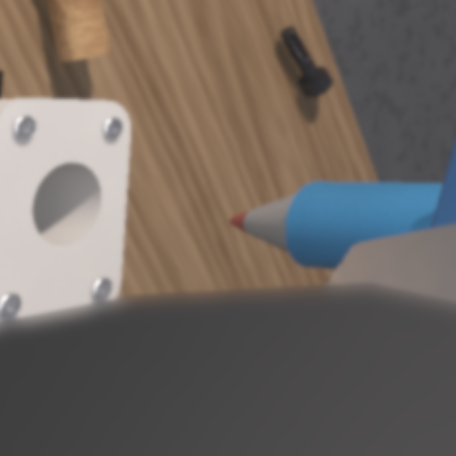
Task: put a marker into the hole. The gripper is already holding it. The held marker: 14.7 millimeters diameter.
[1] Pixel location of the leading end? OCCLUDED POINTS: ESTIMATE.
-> (232, 221)
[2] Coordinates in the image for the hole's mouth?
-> (68, 203)
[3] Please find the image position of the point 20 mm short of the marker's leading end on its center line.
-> (319, 224)
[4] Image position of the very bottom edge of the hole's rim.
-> (62, 245)
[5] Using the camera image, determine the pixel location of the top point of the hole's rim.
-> (73, 162)
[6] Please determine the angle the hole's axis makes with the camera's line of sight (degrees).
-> 41°
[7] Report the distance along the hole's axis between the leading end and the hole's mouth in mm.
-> 38.5 mm
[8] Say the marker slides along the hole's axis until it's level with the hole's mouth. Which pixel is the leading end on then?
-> (78, 220)
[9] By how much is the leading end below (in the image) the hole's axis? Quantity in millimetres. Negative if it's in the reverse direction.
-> 3.3
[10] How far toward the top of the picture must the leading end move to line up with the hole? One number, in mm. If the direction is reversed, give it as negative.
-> 3.3
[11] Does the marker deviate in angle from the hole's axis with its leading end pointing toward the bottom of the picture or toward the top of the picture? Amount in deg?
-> Up, 1°
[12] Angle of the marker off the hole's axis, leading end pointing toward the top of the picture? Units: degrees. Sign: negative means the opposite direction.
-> 1
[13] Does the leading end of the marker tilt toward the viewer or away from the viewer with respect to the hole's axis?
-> Away
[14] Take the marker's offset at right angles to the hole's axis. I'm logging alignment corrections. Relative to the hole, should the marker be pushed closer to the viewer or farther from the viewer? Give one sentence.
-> It should be pushed closer to the viewer.
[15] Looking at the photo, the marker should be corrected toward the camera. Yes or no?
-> Yes
